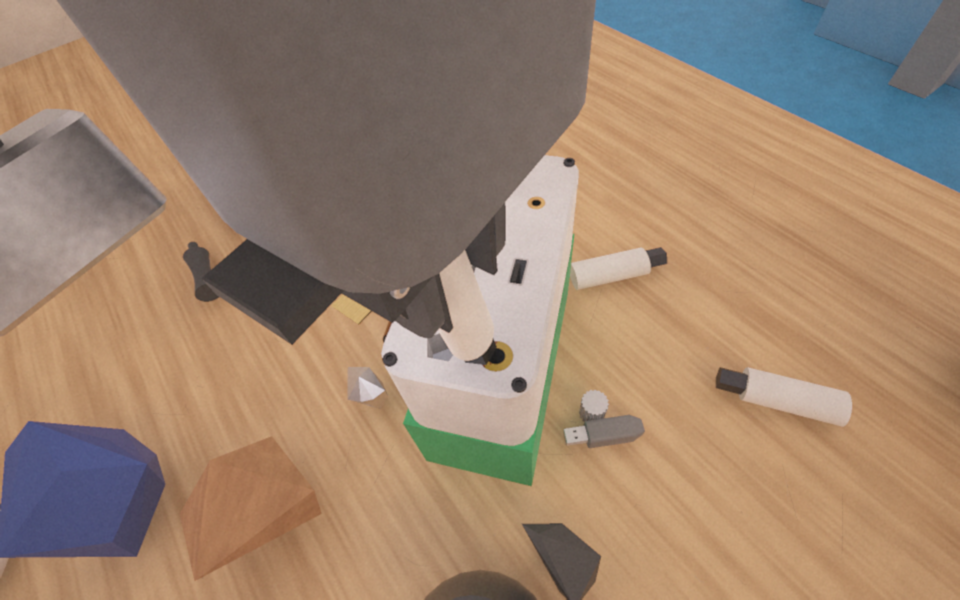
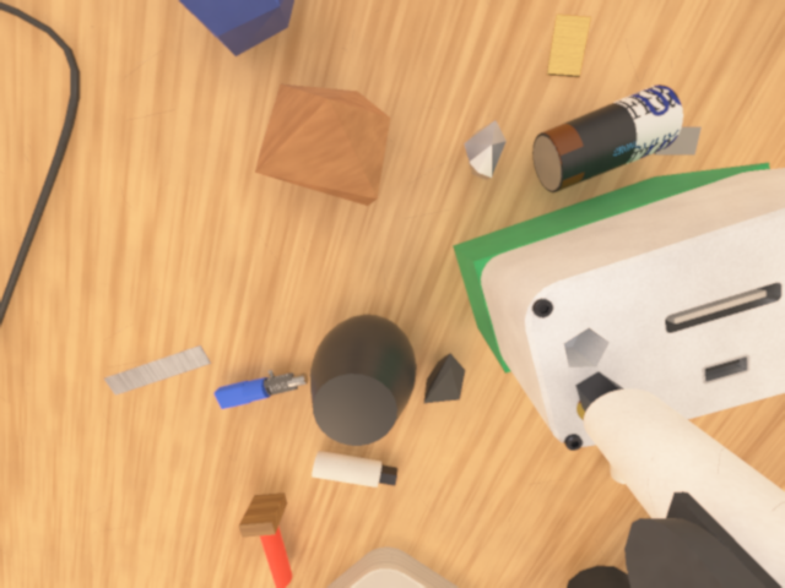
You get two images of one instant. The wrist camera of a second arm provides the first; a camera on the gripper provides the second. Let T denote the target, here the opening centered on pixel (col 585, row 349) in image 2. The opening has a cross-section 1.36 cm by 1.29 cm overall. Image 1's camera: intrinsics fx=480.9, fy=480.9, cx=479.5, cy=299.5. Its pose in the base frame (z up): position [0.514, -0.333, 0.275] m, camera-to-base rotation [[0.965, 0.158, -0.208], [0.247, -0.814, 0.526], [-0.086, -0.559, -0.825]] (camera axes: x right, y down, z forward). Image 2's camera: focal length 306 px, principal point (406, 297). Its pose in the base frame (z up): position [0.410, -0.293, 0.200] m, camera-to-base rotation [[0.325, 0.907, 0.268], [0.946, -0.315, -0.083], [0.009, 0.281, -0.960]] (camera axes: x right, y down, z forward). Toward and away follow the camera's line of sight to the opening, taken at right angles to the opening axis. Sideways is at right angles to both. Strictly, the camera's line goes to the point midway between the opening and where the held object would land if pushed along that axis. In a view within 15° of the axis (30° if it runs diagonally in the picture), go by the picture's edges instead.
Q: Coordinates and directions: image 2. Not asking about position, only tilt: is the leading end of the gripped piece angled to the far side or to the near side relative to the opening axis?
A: Far side

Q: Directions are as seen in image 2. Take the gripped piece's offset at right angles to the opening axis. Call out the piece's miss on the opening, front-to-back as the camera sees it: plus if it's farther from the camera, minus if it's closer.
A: +12.4 mm

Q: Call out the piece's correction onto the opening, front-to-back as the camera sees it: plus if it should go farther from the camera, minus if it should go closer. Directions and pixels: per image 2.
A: -12.4 mm

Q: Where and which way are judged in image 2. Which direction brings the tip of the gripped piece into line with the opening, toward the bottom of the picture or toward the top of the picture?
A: Up

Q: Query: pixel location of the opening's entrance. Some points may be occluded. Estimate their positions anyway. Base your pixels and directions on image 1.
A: (442, 345)

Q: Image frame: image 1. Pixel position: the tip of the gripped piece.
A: (479, 351)

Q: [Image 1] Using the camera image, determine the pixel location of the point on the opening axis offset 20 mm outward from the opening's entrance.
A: (433, 317)

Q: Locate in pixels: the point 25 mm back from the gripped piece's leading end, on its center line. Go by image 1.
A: (463, 318)

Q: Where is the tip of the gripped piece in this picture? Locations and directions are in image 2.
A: (596, 390)

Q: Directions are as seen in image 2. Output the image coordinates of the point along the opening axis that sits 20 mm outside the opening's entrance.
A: (634, 387)

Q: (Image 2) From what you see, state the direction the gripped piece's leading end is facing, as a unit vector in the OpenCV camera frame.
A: [0.09, -0.20, 0.97]

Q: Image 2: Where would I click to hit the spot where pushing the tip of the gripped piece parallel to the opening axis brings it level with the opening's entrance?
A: (594, 389)

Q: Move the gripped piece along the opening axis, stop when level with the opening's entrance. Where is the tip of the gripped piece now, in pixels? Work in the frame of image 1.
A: (479, 352)

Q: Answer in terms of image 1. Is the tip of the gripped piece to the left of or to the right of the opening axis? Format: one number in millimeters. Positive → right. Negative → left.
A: 12.8
